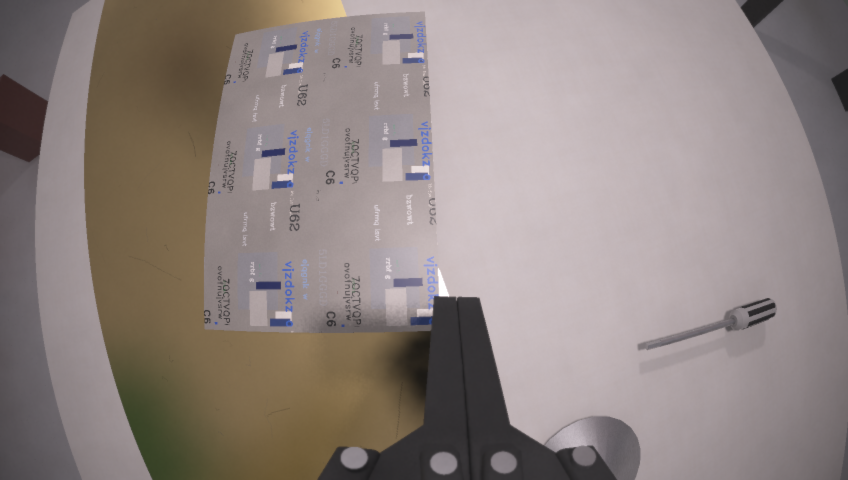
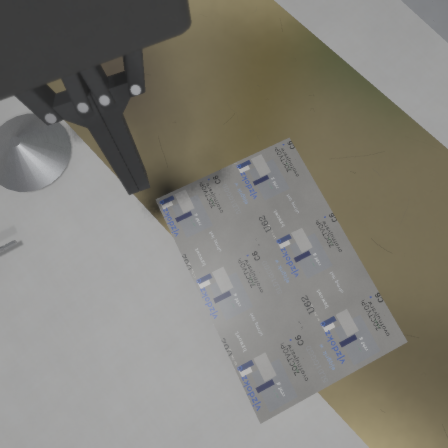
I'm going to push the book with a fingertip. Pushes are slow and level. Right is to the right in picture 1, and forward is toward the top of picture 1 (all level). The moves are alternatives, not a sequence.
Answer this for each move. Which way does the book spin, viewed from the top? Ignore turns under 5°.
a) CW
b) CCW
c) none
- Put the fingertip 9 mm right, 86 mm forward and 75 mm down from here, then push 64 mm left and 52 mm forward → b
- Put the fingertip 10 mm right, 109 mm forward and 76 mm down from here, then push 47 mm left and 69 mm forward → b
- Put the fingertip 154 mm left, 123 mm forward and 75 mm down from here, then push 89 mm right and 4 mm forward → a
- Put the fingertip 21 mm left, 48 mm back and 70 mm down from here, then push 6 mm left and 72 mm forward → b
